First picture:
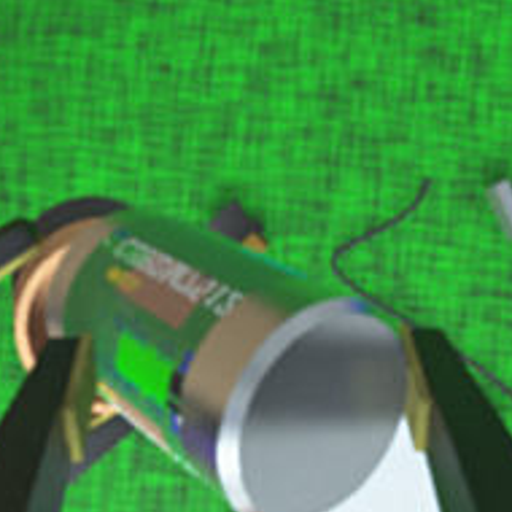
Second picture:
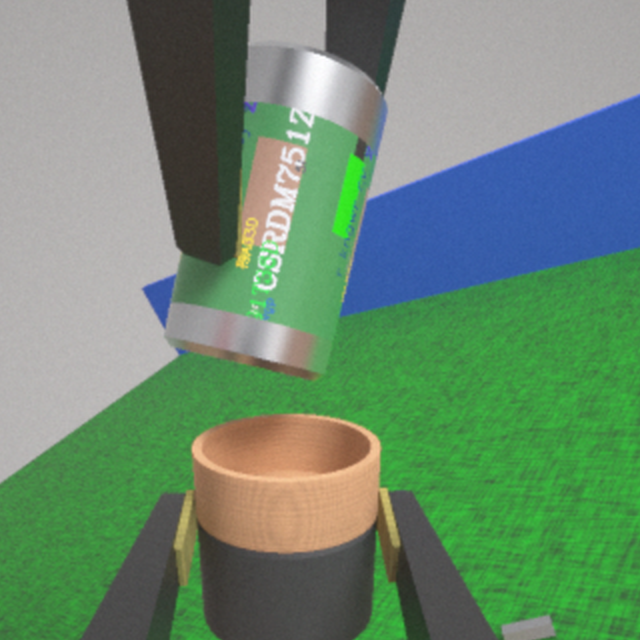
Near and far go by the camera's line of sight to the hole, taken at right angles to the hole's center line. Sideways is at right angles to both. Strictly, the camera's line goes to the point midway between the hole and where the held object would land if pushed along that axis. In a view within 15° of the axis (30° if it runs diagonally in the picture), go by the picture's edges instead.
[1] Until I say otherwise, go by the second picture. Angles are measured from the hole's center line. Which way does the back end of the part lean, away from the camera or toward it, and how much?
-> Away from the camera, 15 degrees.
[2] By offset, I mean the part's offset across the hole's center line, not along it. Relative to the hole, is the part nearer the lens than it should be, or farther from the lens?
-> Farther
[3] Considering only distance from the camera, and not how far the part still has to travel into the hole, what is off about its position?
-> It is too far from the camera
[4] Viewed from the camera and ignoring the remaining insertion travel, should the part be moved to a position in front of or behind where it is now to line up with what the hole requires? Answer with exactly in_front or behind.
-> in_front
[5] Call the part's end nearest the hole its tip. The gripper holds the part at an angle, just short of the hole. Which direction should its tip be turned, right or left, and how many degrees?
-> Right, 14 degrees
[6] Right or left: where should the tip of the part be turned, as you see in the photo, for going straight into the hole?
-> right
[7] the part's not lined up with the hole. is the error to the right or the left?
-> to the left
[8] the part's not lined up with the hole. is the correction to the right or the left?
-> to the right
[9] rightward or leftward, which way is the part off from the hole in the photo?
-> leftward
